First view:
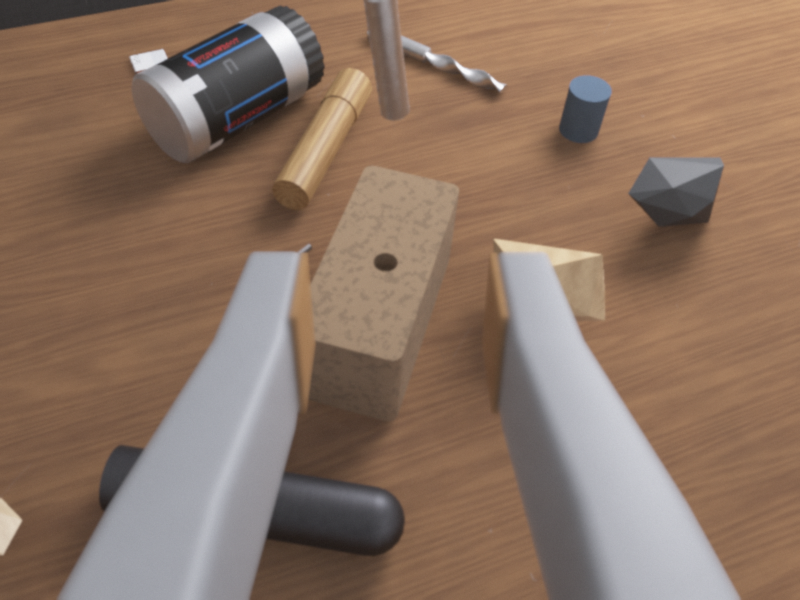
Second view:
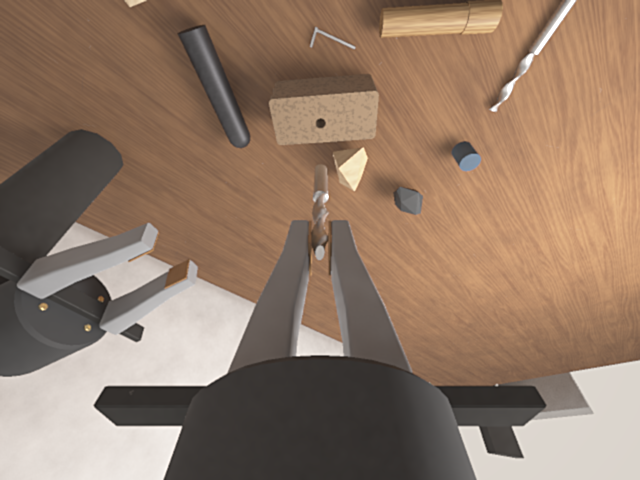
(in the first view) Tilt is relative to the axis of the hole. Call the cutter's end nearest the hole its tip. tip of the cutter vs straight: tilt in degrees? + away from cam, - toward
-3°

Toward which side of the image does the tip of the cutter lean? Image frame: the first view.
Right

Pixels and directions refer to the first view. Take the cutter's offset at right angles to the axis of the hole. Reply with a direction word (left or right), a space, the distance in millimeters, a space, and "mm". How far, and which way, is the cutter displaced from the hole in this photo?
right 1 mm

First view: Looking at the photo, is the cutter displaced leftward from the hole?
No

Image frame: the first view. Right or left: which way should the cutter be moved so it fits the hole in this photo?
left
